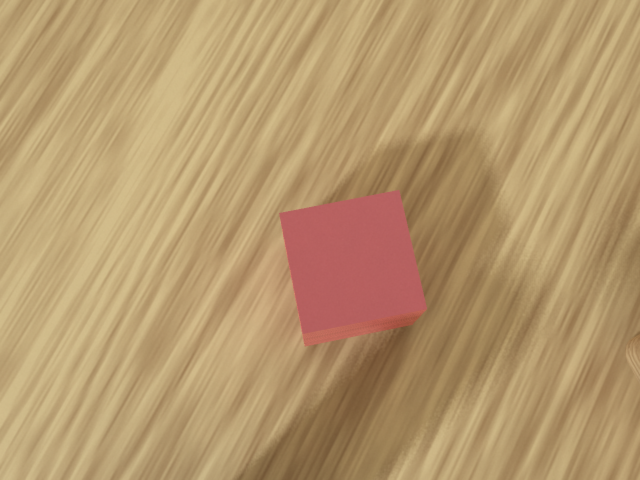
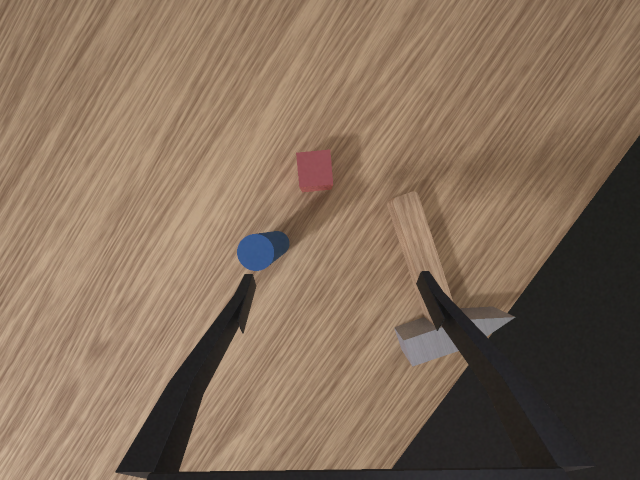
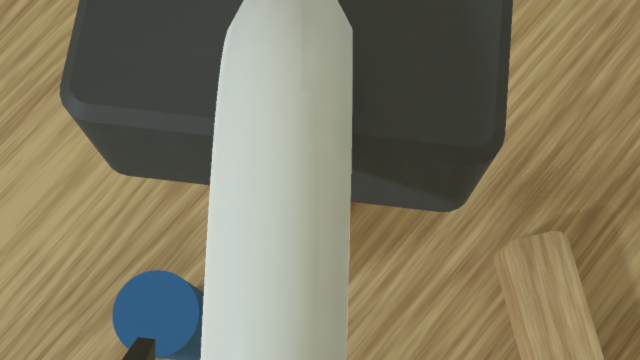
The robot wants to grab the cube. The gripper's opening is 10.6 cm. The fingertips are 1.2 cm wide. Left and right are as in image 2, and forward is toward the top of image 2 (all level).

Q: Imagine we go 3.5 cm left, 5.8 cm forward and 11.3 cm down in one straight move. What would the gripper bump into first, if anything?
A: The cylinder
